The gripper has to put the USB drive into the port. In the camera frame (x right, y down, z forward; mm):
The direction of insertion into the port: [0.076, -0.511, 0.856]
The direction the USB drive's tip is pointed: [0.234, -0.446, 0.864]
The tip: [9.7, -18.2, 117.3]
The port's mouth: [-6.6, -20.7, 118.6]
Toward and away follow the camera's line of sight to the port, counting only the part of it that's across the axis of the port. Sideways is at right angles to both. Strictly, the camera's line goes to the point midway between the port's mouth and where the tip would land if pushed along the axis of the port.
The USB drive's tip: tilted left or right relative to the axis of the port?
right
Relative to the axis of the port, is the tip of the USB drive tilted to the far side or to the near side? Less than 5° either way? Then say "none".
none
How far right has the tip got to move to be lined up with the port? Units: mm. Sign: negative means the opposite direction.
-16.4
